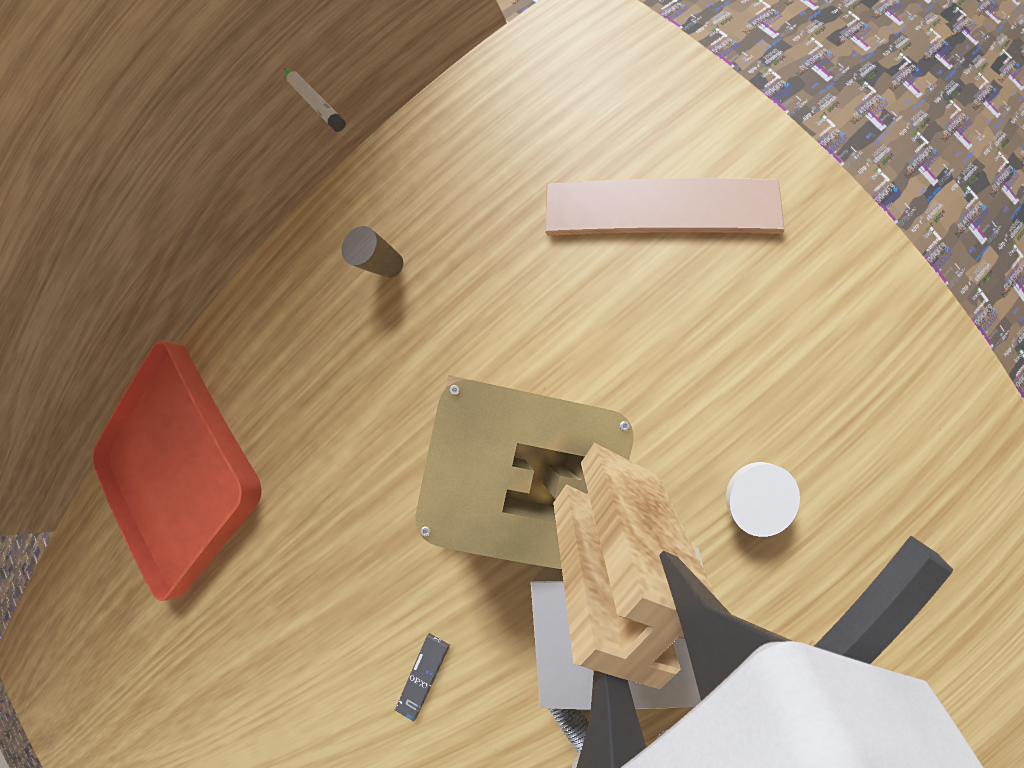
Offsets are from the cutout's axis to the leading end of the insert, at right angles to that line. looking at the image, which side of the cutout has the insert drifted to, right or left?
right
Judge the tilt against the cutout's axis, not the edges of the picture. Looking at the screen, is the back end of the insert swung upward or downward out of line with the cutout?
downward
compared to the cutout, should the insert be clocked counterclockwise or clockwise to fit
counterclockwise
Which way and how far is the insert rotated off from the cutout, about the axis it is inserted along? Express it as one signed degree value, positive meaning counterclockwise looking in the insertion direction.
-16.1°
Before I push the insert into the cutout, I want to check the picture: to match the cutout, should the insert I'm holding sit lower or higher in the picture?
lower
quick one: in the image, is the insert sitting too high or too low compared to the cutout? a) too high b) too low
a
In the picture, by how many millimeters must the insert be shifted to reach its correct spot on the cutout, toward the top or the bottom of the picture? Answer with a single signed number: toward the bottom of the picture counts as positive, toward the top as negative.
+2 mm
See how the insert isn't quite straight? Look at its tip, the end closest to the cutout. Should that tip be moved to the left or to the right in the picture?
Left
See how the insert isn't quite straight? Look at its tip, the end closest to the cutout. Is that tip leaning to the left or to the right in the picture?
Right
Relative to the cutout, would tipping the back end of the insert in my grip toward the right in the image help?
Yes
